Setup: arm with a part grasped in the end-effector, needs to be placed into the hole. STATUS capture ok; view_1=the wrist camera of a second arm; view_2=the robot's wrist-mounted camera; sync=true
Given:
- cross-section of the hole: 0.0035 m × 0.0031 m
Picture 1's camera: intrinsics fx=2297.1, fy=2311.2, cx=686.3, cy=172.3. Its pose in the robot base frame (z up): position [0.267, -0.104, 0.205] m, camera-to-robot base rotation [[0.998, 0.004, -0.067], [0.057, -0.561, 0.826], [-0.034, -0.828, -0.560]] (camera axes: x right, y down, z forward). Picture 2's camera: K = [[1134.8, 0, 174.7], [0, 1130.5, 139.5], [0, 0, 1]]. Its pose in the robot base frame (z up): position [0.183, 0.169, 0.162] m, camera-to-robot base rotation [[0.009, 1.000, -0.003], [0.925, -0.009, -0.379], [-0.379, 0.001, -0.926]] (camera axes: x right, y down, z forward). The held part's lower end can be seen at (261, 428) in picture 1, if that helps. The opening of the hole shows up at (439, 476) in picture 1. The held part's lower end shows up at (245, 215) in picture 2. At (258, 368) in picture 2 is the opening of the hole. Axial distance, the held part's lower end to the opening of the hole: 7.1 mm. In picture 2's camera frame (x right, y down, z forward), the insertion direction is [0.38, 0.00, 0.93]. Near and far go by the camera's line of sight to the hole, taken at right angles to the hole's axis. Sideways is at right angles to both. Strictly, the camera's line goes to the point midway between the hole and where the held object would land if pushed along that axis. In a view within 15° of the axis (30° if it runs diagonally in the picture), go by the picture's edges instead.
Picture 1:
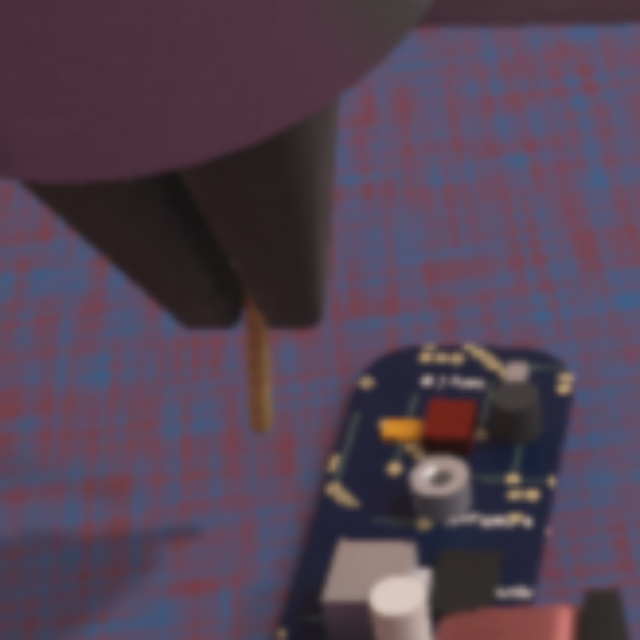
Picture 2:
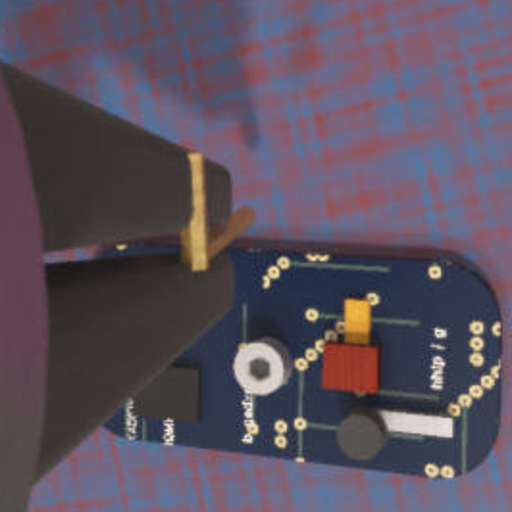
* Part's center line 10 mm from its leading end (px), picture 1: (258, 360)
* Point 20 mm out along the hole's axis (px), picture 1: (424, 353)
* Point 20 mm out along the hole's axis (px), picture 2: (209, 398)
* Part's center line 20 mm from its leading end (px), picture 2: (216, 237)
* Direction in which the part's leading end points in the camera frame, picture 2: [0.24, -0.07, 0.97]
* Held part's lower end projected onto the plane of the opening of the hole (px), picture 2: (261, 212)
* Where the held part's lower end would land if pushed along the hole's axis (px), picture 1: (268, 470)
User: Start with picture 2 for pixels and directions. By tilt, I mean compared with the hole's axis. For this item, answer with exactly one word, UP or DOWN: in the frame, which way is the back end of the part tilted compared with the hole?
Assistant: DOWN
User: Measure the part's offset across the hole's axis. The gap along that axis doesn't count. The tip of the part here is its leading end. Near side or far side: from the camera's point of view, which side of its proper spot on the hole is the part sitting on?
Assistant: Near side
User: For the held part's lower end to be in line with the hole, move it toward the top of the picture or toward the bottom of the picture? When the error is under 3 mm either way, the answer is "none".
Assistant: Down
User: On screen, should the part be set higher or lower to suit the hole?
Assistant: lower
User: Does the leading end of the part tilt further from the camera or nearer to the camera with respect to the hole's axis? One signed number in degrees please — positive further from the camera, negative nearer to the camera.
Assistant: 6
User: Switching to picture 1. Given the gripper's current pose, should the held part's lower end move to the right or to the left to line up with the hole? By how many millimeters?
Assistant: 21 mm right
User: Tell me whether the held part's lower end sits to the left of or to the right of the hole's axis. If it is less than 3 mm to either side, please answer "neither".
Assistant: Left
